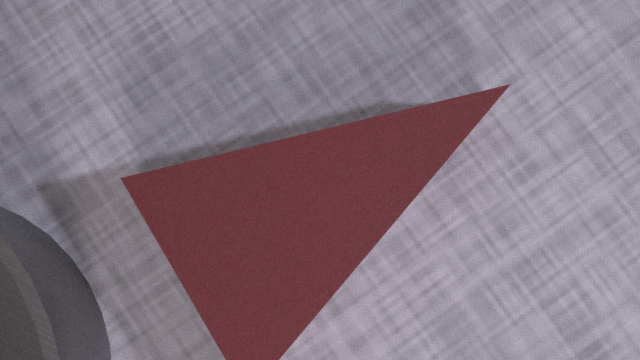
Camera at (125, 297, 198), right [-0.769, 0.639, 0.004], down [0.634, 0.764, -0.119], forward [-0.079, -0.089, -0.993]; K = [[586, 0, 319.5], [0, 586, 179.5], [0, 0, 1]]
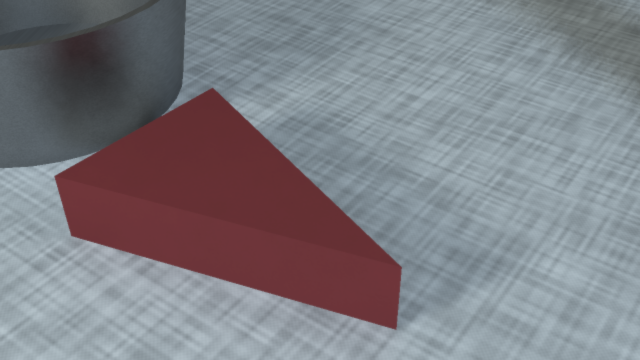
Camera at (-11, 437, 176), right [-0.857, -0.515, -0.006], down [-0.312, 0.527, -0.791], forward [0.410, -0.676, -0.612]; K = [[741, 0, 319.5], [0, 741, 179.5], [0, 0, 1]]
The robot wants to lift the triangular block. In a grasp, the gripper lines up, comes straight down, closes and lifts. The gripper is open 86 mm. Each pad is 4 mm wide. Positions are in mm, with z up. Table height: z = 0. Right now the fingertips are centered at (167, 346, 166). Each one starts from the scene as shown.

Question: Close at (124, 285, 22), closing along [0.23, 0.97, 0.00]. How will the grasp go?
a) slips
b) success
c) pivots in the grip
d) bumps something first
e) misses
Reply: b

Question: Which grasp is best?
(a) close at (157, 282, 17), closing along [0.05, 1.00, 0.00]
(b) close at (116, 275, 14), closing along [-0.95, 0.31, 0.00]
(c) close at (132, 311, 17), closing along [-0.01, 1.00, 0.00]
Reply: (a)

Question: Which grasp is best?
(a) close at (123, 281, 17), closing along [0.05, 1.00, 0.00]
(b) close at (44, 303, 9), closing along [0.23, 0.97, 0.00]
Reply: (a)
